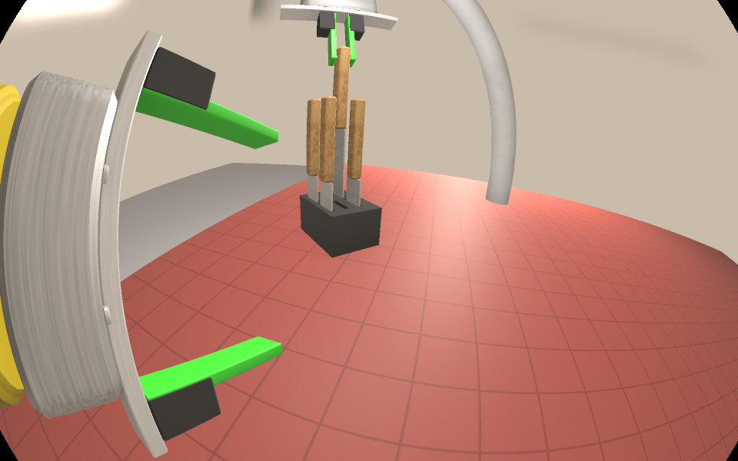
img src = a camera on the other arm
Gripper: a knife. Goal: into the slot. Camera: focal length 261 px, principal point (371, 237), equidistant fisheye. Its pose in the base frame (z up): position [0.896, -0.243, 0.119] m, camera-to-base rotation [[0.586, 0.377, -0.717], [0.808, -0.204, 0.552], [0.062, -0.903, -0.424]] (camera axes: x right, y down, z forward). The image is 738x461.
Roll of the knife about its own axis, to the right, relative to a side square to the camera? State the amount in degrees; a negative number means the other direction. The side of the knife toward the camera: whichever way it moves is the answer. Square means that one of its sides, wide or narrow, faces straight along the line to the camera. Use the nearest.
29
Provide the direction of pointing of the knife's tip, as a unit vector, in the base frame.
[0.00, 0.01, -1.00]
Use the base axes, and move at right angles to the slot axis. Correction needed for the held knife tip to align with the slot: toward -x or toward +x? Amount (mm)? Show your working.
Move to the right ≈ 3.1 mm, along [0.49, 0.87, 0.00]
Move away from the viewer ≈ -1.6 mm, along [-0.87, 0.49, 0.00]
x: 3.1 × 0.49 + -1.6 × -0.87 = 2.9 mm
Answer: 2.9 mm +x
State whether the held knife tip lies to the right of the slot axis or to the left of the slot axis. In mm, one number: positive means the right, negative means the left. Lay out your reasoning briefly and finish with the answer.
Tip at (337, 193), slot at (339, 204)
Gap along the axis ≈ 11.7 mm
Pushed straight in, it lands at (337, 204)
Its miss has a component of 2.9 px to the left
Scale that way ≈ 0.95 px/mm
Offset = 2.9 / 0.95 = 3.1 mm
Answer: -3.1
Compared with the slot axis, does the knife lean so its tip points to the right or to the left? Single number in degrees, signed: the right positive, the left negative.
0
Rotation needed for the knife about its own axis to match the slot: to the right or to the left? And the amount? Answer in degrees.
0°
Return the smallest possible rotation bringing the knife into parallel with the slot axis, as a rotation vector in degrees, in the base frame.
[-1, 0, 0]
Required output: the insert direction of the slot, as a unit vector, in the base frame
[0.00, 0.00, -1.00]
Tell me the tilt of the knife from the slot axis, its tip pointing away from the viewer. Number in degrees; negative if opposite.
0
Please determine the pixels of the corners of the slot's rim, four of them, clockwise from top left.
(331, 201), (335, 200), (349, 208), (344, 209)
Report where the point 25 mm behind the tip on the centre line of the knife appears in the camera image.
(337, 170)
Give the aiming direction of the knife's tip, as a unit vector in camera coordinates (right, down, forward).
[-0.06, 0.90, 0.43]
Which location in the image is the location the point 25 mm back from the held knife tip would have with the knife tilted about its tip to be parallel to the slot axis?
(337, 170)
